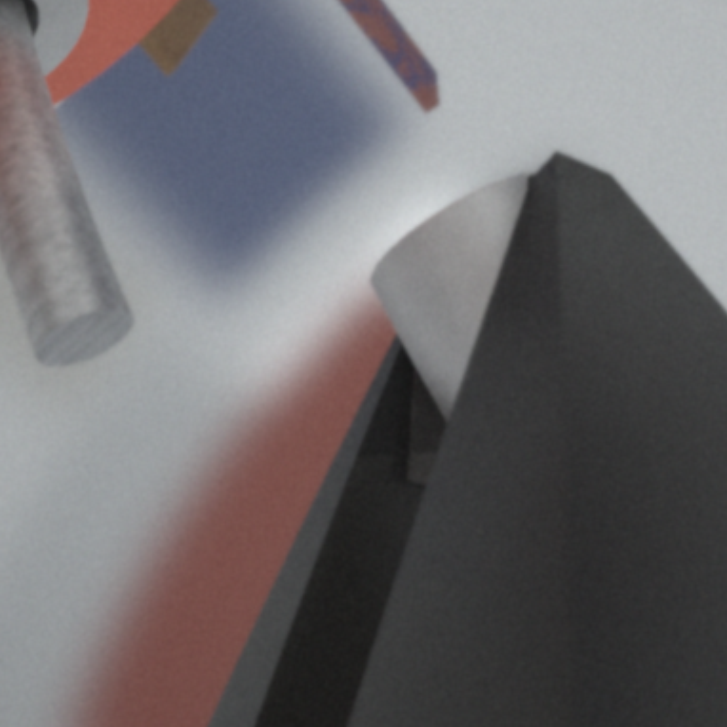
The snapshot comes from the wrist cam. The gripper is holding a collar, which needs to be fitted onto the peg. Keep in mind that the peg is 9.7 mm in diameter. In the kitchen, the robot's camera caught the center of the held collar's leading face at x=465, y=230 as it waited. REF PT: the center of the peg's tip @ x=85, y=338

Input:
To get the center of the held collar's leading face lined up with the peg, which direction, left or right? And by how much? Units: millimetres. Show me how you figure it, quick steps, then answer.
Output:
Leading end at x=465, y=230, peg at x=85, y=338
Gap along the axis ≈ 2.0 mm
Pushed straight on, it lands at x=456, y=216
Its miss has a component of 388.6 px right
Scale that way ≈ 10.0 px/mm
Offset = 388.6 / 10.0 = 38.9 mm
Answer: Left, 38.9 mm
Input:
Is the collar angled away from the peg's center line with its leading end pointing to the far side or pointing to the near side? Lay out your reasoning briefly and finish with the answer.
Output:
If it were straight, the collar would be seen about 73° from end-on
It's seen about 75° from end-on
Its tail end leans 75 - 73 = 2° to the far side, so its leading end points to the near side
Answer: Near side
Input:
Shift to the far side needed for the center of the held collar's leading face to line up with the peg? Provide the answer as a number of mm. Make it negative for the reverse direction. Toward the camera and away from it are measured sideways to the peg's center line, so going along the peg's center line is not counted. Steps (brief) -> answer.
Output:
Leading end at x=465, y=230, peg at x=85, y=338
Gap along the axis ≈ 2.0 mm
Pushed straight on, it lands at x=456, y=216
Its miss has a component of 71.8 px to the far side
Scale that way ≈ 3.63 px/mm
Offset = 71.8 / 3.63 = 19.8 mm
Answer: -19.8
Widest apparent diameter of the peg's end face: 106 px
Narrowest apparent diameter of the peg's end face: 44 px
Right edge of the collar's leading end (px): x=557, y=184
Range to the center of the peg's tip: 7.3 cm
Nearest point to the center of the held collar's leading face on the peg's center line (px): x=93, y=358
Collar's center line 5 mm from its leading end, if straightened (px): x=488, y=266
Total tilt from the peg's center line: 3 deg
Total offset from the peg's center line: 43.6 mm
